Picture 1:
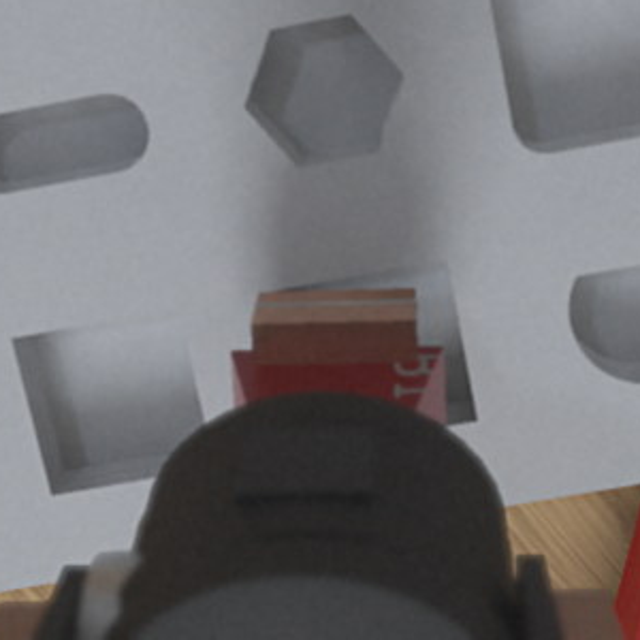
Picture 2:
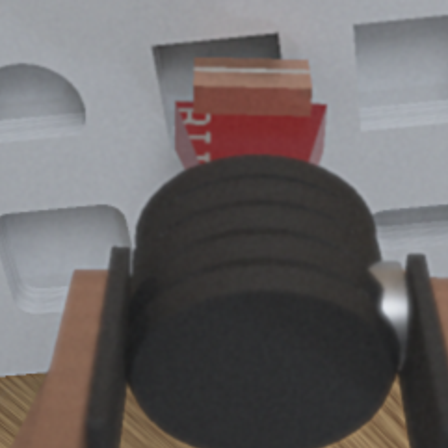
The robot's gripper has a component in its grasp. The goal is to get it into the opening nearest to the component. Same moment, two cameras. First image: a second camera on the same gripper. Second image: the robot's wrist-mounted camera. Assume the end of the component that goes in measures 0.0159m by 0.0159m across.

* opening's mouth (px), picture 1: (377,356)
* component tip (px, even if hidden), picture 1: (340,359)
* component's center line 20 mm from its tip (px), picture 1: (332,453)
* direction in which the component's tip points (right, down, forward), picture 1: [0.05, -0.24, 0.97]
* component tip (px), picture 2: (249,105)
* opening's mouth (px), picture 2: (223,93)
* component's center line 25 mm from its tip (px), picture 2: (254,203)
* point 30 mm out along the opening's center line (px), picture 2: (219,223)
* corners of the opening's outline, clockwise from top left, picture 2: (150,45), (278,32), (291,137), (170,149)
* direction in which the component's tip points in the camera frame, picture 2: [-0.04, -0.50, 0.87]
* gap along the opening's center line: 2.1 mm
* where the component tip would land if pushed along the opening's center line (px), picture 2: (249,97)
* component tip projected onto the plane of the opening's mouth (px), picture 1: (341,351)
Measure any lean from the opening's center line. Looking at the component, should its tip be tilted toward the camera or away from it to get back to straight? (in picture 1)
away
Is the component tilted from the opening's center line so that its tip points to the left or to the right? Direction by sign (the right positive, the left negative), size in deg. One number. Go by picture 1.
1
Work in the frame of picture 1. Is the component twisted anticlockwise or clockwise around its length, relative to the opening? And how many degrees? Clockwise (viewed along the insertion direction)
clockwise, 9 degrees
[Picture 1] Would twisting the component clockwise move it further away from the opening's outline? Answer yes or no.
Yes
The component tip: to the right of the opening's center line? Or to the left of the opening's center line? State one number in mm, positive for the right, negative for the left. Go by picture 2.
3.8
